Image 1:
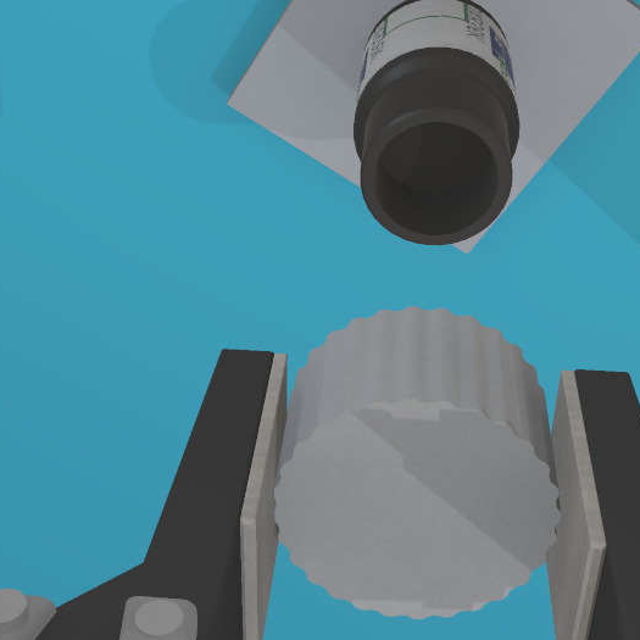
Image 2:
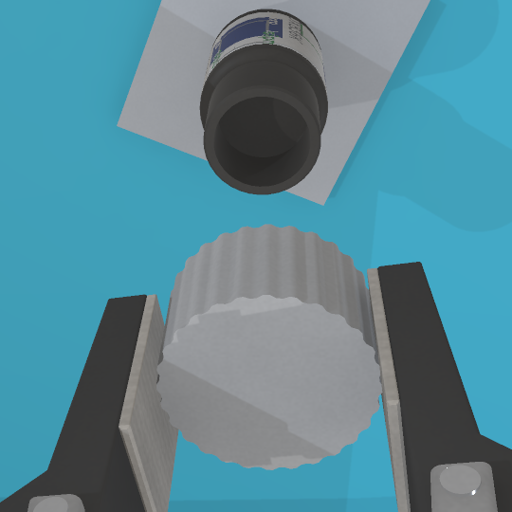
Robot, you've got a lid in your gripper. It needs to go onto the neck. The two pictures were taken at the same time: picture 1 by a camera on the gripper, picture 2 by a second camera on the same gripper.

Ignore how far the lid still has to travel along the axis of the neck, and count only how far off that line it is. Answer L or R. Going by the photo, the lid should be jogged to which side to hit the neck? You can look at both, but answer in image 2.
L

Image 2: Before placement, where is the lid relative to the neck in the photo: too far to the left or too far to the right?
It's too far to the right.

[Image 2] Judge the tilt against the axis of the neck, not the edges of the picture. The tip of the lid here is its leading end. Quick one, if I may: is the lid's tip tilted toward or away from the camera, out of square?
Toward
